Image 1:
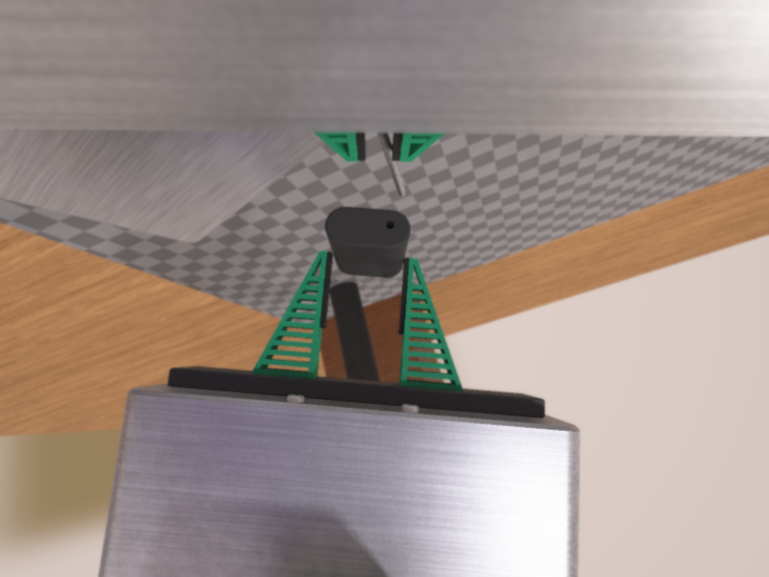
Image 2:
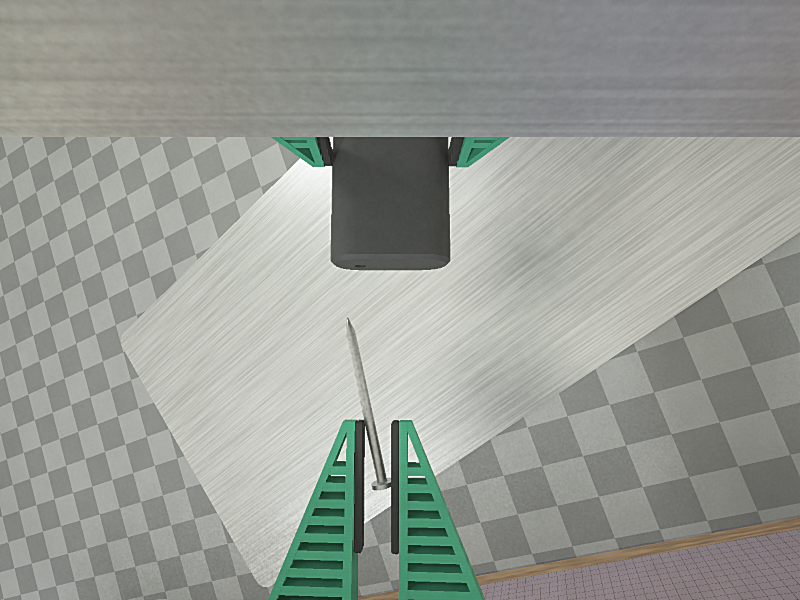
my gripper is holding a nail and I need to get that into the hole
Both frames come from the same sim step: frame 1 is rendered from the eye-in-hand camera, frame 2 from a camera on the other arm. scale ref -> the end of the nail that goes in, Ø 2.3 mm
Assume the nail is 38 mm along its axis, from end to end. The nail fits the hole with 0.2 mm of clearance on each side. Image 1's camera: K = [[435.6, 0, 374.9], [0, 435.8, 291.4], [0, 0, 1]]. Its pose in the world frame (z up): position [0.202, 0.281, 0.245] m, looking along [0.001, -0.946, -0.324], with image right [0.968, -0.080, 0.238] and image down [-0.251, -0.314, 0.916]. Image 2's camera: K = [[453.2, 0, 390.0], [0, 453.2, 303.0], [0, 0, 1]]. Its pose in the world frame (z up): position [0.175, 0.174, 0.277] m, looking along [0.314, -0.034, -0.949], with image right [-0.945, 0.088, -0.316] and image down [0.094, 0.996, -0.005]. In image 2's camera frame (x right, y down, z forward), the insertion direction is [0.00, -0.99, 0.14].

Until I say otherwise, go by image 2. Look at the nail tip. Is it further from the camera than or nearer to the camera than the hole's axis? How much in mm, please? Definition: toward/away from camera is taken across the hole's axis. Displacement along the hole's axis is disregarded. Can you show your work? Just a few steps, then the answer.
Image 2: leading end at (347,317), hole at (360,266)
Image 1: leading end at (403,197), hole at (390,224)
Let g be the gap along the axis, d the offset away from image 2's camera, and s the offset to the right in image 2
s ≈ -2.7 mm
In image 2 it looks 11.7 mm out along the axis: 0.97 g + 0.22 d = 11.7
In image 1 it looks 8.0 mm out along the axis: 0.35 g + 0.93 d + 0.07 s = 8.0
Solving: g = 11.0 mm, d = 4.7 mm
Answer: Further, 4.7 mm
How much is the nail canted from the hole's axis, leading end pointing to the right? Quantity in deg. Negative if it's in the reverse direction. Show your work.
Leading end at (347,317)
30 mm back along its center line: (375,448)
If it were straight, that would be at (345,453)
The difference has a component of 29.9 px to the right
At about 4.53 px/mm, that's 29.9 / 4.53 = 6.6 mm
Its rear end leans asin(6.6 / 30) = 13° that way, so its leading end points to the left
Answer: -13
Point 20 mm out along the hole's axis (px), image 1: (392,197)
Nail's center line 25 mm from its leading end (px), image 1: (386,145)
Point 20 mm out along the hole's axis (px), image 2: (359,356)
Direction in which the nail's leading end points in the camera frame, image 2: [-0.22, -0.97, 0.08]
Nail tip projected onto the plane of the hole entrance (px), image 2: (347,270)
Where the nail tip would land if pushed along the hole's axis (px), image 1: (401,212)
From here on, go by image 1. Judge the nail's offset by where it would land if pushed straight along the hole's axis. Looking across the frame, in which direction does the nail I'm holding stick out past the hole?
To the right.
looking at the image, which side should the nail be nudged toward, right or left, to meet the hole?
left
